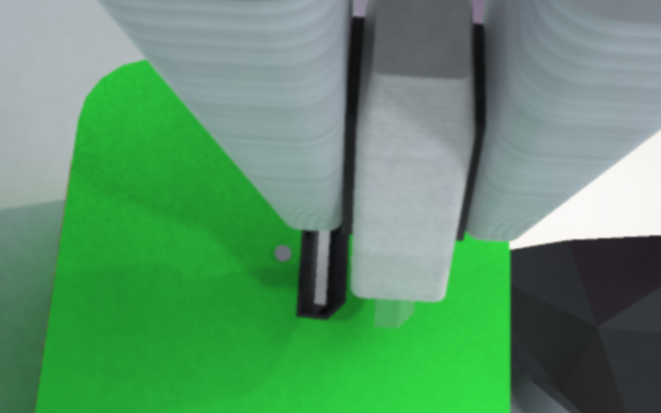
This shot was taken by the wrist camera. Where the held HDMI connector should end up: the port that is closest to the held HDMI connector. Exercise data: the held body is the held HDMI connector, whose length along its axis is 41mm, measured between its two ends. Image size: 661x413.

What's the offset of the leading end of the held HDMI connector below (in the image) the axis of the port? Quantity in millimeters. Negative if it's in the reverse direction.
4.0
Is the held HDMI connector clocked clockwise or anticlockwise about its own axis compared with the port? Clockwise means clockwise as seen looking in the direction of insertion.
clockwise
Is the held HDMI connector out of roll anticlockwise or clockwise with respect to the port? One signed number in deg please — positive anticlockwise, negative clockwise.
-3
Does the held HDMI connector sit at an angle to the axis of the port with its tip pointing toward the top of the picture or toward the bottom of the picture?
down
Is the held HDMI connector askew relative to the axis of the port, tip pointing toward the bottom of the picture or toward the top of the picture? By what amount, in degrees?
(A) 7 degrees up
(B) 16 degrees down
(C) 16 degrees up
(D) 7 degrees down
B
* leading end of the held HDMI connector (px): [395, 278]
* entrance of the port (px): [324, 259]
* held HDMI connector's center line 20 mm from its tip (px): [406, 172]
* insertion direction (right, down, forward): [-0.27, 0.29, 0.92]
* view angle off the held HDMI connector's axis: 33 degrees
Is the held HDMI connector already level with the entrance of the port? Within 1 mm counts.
no
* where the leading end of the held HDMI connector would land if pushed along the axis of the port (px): [379, 294]
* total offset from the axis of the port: 8.2 mm
